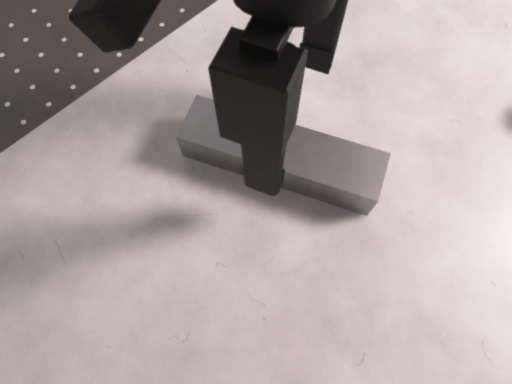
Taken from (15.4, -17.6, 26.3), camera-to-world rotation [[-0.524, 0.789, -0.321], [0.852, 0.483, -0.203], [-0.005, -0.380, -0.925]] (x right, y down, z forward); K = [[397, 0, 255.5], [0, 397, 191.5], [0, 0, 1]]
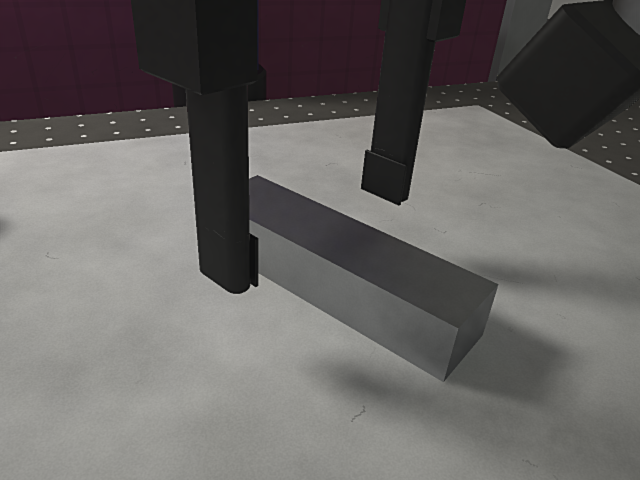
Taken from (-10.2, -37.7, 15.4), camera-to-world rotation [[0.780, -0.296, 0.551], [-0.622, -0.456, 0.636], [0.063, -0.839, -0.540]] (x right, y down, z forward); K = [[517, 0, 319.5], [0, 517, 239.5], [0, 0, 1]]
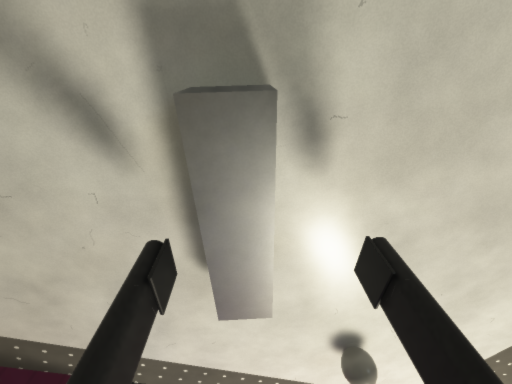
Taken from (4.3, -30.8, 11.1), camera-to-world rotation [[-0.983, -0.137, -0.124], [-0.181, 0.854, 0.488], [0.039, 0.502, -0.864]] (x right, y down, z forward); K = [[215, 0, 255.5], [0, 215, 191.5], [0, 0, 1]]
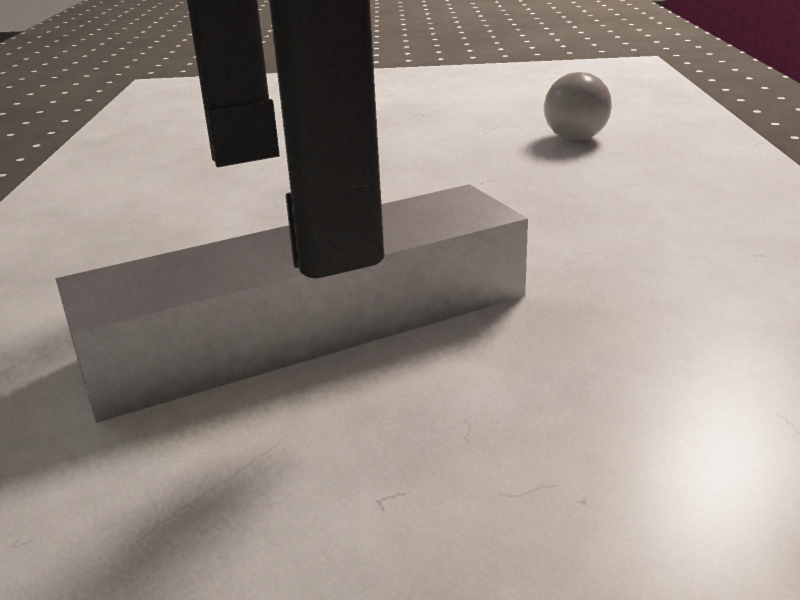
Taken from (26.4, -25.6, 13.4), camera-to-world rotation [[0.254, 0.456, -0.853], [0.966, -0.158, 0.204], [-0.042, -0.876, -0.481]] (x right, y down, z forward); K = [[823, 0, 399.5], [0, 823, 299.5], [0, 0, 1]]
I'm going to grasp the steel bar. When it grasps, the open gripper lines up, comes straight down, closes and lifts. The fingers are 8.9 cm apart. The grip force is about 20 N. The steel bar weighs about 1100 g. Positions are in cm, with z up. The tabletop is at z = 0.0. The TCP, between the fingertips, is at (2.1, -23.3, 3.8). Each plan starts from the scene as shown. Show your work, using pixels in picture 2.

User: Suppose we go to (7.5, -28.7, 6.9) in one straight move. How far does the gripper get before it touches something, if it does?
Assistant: Path of the gripper's tip: (317, 230) to (518, 183)
Height above the table: 3.8 cm to 6.9 cm
Nothing is in the way.
Answer: All the way

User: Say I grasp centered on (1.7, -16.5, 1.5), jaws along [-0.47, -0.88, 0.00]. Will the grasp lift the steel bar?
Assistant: Open fingertips: (228, 175) and (235, 259)
Their height above the table: 1.5 cm
Way in: clear.
The fingers overlap it by 1.4 cm from their tips.
They meet a corner or a slope.
That's too steep for friction to hold.
Answer: No.

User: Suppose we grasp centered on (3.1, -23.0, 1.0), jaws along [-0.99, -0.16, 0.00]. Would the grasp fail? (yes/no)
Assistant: Open fingertips: (257, 313) and (382, 236)
Their height above the table: 1.0 cm
Way in: clear.
The fingers overlap it by 1.8 cm from their tips.
Width at the pads: 3.6 cm
Once gripped, the pads press on it head-on.
Weight: about 1100 g
Center of mass: (335, 261), 0.1 cm horizontally from the middle of where it's gripped
The pads can hold that.
Answer: no

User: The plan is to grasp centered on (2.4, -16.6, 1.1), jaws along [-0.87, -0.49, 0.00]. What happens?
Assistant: Open fingertips: (196, 256) and (278, 182)
Their height above the table: 1.1 cm
Way in: clear.
The fingers overlap it by 1.7 cm from their tips.
Width at the pads: 4.1 cm
Once gripped, the pads press on it about 10° from head-on.
Weight: about 1100 g
Center of mass: (335, 261), 6.4 cm horizontally from the middle of where it's gripped
That's more twist than the pads can resist.
Answer: It swings in the fingers, since they grip too far from its center of mass.

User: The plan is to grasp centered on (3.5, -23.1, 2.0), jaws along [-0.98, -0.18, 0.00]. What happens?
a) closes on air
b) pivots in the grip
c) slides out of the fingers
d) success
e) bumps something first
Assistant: Open fingertips: (268, 294) and (390, 218)
Their height above the table: 2.0 cm
Way in: clear.
The fingers overlap it by 0.8 cm from their tips.
Width at the pads: 3.6 cm
Once gripped, the pads press on it head-on.
Weight: about 1100 g
Center of mass: (335, 261), 0.1 cm horizontally from the middle of where it's gripped
The pads can hold that.
Answer: d

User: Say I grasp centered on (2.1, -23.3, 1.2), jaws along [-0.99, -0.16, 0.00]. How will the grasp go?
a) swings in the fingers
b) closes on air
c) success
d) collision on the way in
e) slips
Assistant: Open fingertips: (239, 324) and (372, 242)
Their height above the table: 1.2 cm
Way in: clear.
The fingers overlap it by 1.7 cm from their tips.
Width at the pads: 3.6 cm
Once gripped, the pads press on it head-on.
Weight: about 1100 g
Center of mass: (335, 261), 0.0 cm horizontally from the middle of where it's gripped
The pads can hold that.
Answer: c

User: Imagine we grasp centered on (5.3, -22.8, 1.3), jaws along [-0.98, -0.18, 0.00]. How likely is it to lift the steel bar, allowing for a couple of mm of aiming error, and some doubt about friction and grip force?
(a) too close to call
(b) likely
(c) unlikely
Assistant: Open fingertips: (299, 287) and (409, 217)
Their height above the table: 1.3 cm
Way in: clear.
The fingers overlap it by 1.5 cm from their tips.
Width at the pads: 3.6 cm
Once gripped, the pads press on it head-on.
Weight: about 1100 g
Center of mass: (335, 261), 0.1 cm horizontally from the middle of where it's gripped
The pads can hold that.
Answer: b
